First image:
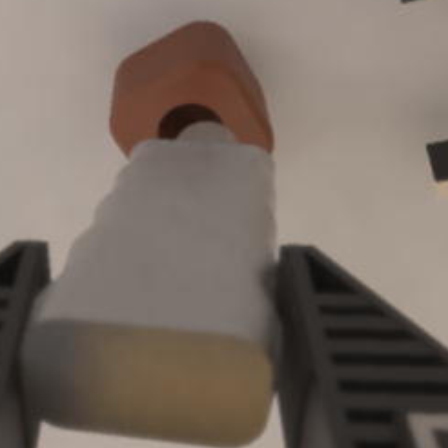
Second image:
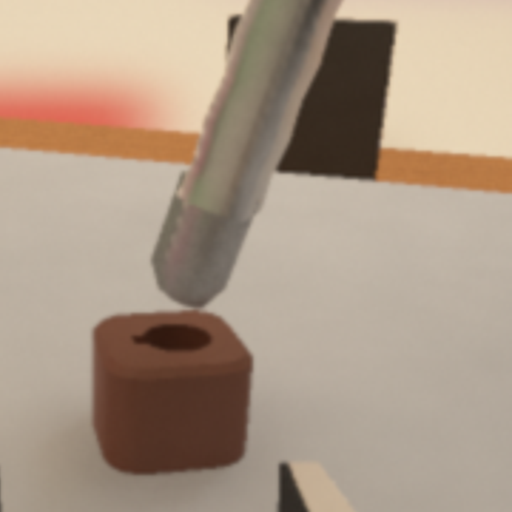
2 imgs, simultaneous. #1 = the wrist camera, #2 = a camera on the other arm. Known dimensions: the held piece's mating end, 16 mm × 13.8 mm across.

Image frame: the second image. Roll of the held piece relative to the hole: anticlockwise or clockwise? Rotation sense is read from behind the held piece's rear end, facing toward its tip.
clockwise

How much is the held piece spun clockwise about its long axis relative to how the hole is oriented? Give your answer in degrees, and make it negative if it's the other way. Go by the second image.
30.9

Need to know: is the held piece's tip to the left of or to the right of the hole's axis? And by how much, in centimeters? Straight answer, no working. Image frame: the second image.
right, 0.12 cm

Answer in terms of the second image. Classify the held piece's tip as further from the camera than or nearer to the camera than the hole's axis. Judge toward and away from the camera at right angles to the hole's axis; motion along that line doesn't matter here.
nearer

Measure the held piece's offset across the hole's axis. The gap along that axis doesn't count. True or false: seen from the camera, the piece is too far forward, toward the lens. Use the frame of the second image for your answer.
True

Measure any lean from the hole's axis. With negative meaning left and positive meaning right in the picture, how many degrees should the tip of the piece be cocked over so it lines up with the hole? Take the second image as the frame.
17.2°

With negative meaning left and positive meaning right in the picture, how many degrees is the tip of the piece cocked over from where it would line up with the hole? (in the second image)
-17.2°

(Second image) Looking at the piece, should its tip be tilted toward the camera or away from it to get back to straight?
away

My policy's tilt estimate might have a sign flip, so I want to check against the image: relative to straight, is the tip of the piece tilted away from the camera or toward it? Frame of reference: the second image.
The tip is tilted toward the camera.

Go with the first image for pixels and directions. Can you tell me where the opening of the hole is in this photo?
x=190, y=133

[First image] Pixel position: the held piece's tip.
x=208, y=148

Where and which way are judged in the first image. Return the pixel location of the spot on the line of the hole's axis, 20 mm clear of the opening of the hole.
x=194, y=183

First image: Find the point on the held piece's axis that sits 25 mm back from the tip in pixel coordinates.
x=198, y=185

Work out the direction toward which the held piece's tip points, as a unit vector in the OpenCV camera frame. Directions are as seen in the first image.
[0.17, -0.28, 0.95]

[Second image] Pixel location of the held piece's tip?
x=184, y=299

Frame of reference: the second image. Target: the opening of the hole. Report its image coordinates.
x=177, y=337

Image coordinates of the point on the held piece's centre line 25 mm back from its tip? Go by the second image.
x=228, y=182

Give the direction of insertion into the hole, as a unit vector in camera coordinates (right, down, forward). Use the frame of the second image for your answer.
[-0.02, 0.91, 0.41]

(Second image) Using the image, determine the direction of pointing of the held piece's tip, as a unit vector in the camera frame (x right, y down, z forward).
[-0.32, 0.88, 0.35]

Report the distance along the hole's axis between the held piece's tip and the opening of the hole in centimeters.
1.01 cm

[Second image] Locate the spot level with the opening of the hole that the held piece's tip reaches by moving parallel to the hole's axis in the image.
x=182, y=344

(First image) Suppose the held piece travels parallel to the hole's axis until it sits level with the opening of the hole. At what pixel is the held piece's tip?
x=206, y=124

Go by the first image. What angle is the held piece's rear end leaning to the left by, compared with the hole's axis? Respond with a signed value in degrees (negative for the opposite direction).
6.0
